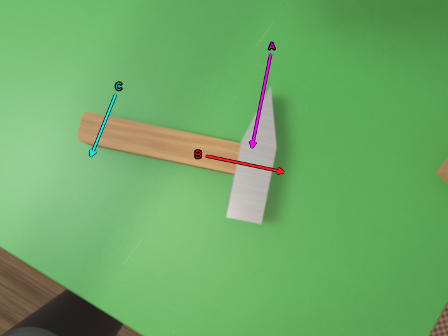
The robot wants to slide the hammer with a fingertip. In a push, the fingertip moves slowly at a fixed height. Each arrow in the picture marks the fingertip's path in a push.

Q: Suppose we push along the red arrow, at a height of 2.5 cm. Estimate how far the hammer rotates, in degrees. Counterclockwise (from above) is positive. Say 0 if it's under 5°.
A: 0

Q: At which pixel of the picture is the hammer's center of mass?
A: (245, 165)

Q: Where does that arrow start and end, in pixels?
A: From (206, 156) to (282, 171)
